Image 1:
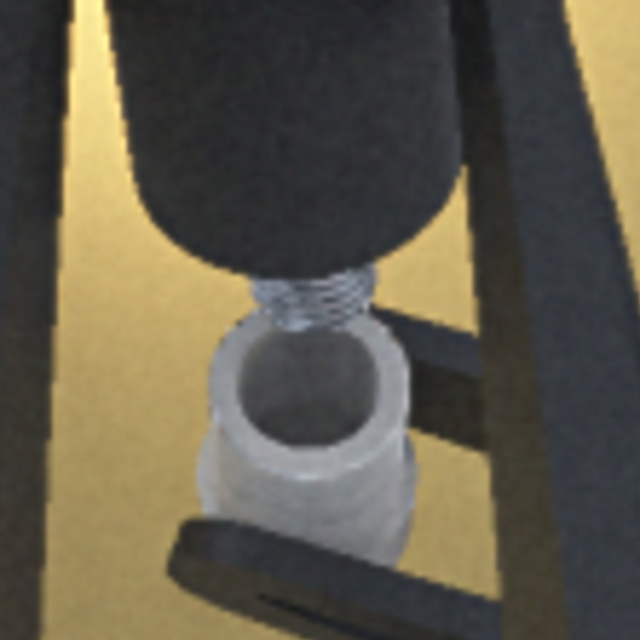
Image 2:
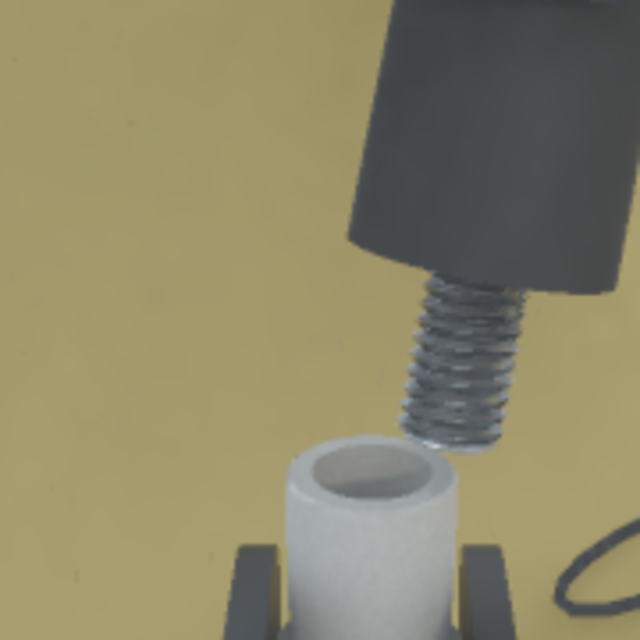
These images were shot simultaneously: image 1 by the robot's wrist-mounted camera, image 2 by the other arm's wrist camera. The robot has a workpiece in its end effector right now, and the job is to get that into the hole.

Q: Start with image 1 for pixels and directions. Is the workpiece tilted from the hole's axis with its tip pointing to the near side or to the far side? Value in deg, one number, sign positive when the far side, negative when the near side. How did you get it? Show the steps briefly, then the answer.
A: If it were straight, the workpiece would be seen about 26° from end-on
It's seen about 37° from end-on
Its back end leans 37 - 26 = 11° to the far side, so its tip points to the near side
Answer: -11
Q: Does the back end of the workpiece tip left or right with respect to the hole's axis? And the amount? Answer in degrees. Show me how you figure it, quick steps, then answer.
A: Tip at x=314, y=287
30 mm back along its center line: x=282, y=24
If it were straight, that would be at x=318, y=89
The difference has a component of 37.7 px left
At about 14.91 px/mm, that's 37.7 / 14.91 = 2.5 mm
Its back end leans asin(2.5 / 30) = 5° that way, so its tip points right
Answer: left, 5°
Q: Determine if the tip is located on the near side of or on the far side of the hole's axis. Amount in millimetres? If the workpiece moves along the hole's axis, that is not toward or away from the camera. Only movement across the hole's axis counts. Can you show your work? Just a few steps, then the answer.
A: Image 1: tip at x=314, y=287, hole at x=308, y=383
Image 2: tip at x=448, y=437, hole at x=371, y=471
Let g be the gap along the axis, d the offset away from image 1's camera, and s the offset to the right in image 1
s ≈ 0.4 mm
In image 1 it looks 7.7 mm out along the axis: 0.4 g + 0.92 d = 7.7
In image 2 it looks 3.2 mm out along the axis: 0.89 g + 0.13 d - 0.43 s = 3.2
Solving: g = 2.7 mm, d = 7.2 mm
Answer: far side, 7.2 mm
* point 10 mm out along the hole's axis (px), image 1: x=309, y=330
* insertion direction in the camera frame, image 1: [-0.01, 0.62, 0.79]
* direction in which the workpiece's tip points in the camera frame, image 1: [0.07, 0.75, 0.66]
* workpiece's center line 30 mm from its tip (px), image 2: x=509, y=114
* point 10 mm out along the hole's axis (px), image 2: x=373, y=370
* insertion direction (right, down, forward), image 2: [-0.01, 0.84, 0.54]
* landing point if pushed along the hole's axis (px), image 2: x=447, y=463
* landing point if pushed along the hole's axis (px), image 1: x=314, y=302
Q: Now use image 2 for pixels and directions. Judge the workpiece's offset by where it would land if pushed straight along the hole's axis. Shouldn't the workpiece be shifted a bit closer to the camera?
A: Yes
